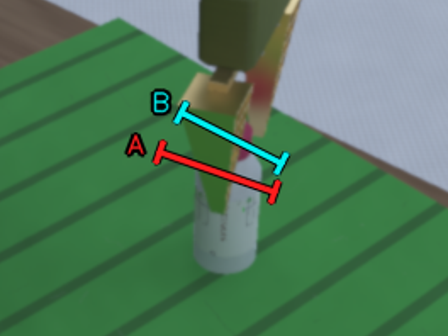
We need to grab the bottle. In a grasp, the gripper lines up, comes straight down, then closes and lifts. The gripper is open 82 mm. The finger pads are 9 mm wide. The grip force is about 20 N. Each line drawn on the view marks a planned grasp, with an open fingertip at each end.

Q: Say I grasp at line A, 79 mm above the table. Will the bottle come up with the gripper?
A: No
